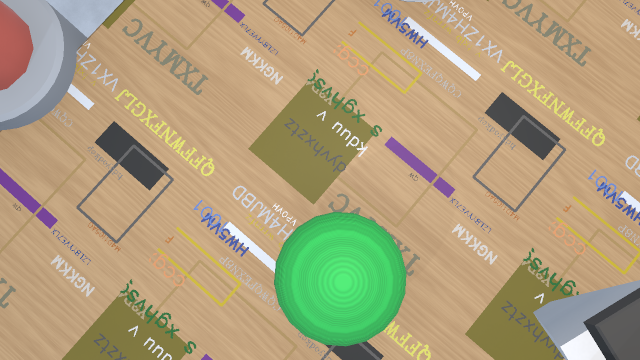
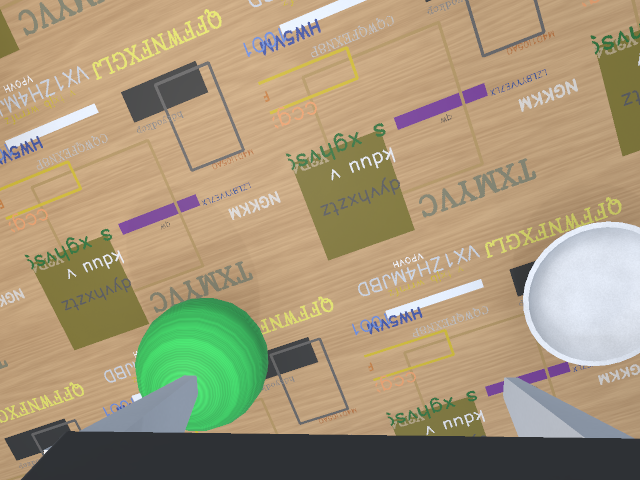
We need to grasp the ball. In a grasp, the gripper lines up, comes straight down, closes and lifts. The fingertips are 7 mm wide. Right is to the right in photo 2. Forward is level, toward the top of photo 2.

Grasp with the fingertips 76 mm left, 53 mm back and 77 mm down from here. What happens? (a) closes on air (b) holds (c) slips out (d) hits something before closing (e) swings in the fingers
a
